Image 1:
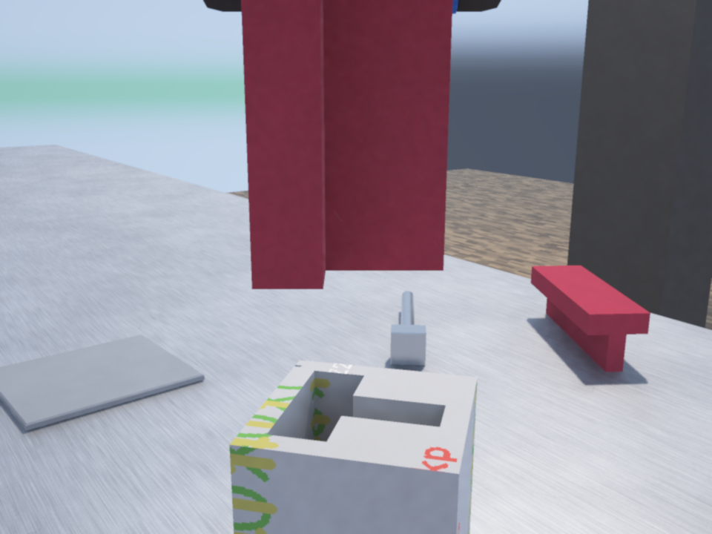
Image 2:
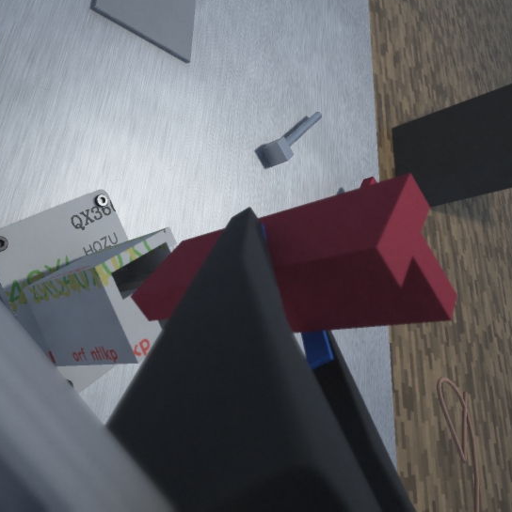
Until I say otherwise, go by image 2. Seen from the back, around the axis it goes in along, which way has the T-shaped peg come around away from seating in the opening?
Counterclockwise
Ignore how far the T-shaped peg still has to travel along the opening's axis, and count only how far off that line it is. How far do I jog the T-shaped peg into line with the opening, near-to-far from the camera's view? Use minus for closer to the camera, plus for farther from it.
+11.3 mm
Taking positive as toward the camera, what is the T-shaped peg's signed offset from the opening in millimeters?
+11.3 mm
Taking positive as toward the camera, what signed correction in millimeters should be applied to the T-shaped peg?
-11.3 mm
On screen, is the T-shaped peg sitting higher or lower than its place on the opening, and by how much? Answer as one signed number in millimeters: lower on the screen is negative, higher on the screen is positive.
-4.6 mm
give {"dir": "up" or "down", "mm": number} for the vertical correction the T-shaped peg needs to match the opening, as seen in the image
{"dir": "up", "mm": 4.6}
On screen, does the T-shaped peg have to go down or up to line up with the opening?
Up
